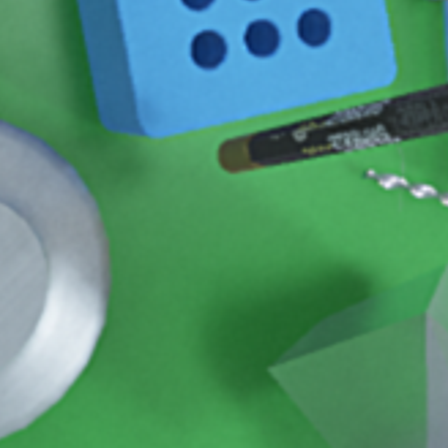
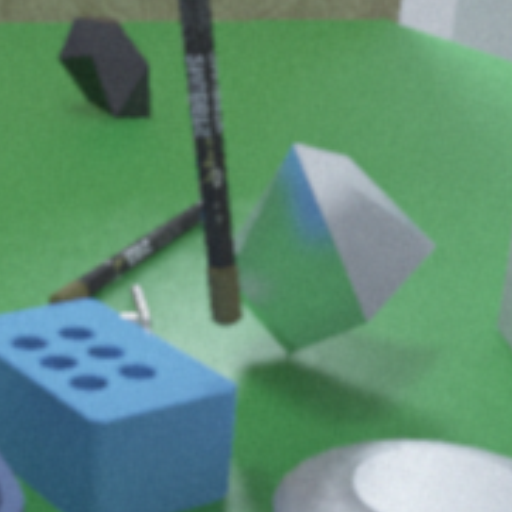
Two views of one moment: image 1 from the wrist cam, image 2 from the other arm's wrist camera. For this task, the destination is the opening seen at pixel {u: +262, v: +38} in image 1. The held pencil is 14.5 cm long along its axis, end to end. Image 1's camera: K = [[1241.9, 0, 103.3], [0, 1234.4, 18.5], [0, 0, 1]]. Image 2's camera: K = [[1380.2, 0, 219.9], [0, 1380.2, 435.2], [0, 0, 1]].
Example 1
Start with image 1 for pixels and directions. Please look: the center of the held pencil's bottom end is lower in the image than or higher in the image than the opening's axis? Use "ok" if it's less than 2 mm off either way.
lower
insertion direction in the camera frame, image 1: [-0.31, 0.04, 0.95]
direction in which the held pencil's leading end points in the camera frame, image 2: [0.10, 0.88, 0.46]
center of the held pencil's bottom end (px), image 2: [227, 321]
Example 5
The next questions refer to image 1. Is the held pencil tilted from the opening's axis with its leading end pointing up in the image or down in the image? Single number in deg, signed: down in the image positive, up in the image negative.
+10
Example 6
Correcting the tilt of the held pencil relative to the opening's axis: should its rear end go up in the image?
no
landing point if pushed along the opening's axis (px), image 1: [213, 153]
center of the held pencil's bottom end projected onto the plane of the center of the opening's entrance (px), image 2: [224, 358]
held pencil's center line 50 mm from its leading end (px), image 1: [357, 128]
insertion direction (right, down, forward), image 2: [-0.07, 0.90, 0.44]
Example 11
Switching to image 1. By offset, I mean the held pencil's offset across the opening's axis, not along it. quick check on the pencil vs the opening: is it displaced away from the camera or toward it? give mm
toward the camera, 11 mm
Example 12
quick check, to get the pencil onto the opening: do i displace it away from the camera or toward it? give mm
away from the camera, 11 mm
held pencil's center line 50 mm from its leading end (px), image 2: [205, 110]
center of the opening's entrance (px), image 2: [106, 351]
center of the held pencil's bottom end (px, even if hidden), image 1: [231, 156]
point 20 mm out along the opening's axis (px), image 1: [304, 36]
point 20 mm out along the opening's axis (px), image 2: [109, 271]
